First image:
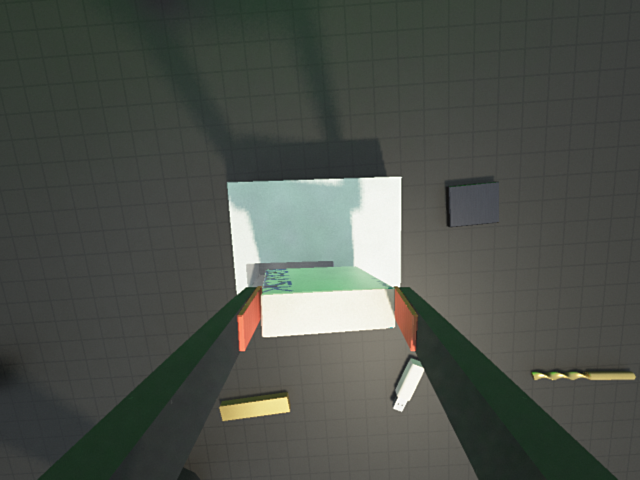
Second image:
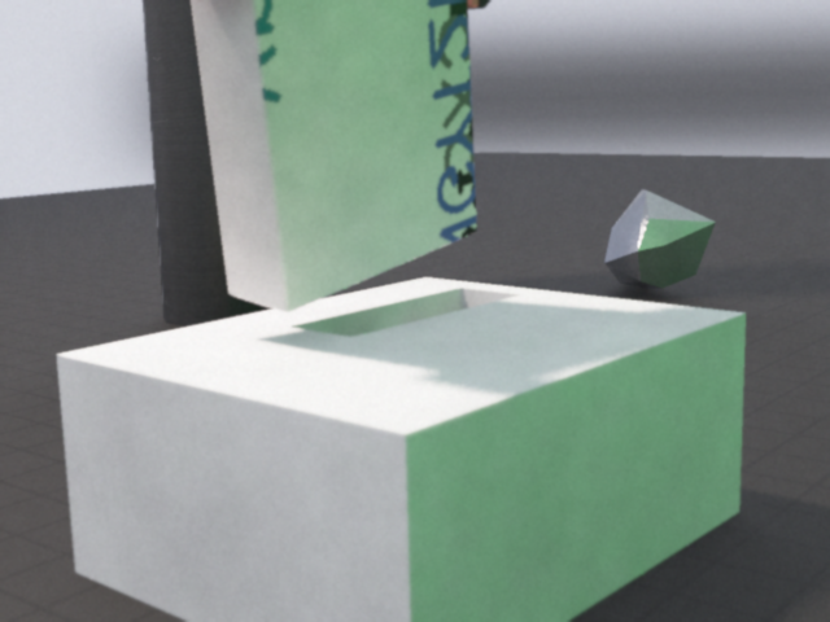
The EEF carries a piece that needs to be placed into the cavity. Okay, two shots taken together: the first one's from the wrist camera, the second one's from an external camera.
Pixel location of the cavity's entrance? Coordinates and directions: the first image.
x=290, y=275
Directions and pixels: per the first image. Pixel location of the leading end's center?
x=312, y=282
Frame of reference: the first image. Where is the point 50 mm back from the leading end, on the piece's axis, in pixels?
x=326, y=304
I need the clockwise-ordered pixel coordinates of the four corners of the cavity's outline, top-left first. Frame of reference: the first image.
x=245, y=263, x=333, y=260, x=334, y=288, x=247, y=290
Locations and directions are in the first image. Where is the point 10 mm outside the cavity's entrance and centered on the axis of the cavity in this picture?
x=288, y=280
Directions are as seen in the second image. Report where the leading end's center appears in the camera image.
x=360, y=262
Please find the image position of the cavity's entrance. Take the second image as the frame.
x=411, y=309
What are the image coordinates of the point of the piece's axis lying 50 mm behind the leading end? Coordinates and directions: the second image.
x=339, y=14
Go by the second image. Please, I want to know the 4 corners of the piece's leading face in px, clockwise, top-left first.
x=230, y=294, x=419, y=220, x=475, y=232, x=287, y=313
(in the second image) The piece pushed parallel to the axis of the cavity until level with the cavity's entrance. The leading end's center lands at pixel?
x=362, y=320
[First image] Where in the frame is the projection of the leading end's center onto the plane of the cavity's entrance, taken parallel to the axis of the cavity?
x=313, y=276
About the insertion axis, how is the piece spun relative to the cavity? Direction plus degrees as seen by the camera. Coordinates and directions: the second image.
CW 2°
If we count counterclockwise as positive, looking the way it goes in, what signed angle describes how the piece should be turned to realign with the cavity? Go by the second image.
2°
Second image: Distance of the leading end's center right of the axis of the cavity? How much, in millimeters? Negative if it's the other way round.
-11
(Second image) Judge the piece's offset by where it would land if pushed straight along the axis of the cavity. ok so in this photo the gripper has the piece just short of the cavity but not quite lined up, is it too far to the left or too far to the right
too far to the left
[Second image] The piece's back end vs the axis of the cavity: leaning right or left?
left
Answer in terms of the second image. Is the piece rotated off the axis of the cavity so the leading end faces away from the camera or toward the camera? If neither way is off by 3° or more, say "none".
away
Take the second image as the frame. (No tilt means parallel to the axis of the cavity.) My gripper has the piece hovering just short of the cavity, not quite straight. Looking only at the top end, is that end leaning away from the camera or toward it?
Toward the camera.
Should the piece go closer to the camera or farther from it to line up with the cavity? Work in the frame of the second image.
Farther
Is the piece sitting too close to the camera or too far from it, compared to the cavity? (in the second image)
Too close
